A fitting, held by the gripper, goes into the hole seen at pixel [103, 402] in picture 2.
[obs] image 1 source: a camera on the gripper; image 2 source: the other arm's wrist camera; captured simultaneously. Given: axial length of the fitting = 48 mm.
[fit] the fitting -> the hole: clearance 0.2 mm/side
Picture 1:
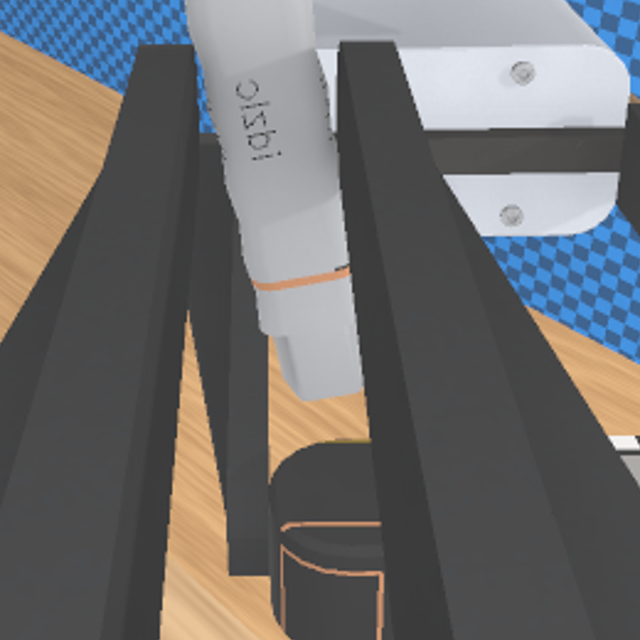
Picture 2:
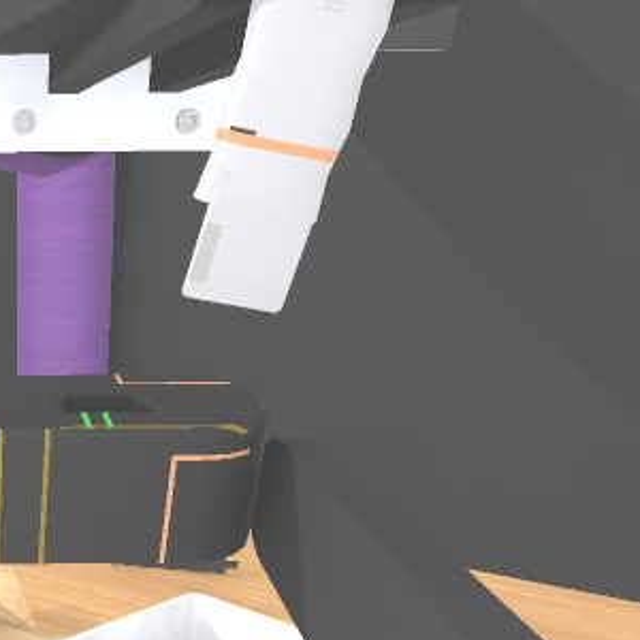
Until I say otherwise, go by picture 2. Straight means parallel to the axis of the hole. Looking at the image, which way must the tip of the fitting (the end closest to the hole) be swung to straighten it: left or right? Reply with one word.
right

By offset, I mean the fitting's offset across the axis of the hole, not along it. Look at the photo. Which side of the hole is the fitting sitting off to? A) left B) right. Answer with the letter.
B
